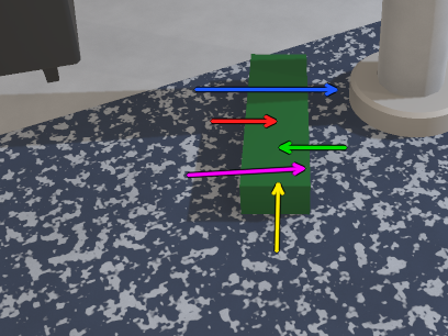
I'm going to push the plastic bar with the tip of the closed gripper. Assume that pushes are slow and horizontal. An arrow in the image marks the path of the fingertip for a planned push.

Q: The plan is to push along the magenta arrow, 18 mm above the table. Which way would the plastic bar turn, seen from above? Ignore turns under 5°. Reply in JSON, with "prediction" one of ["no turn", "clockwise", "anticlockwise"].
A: {"prediction": "anticlockwise"}
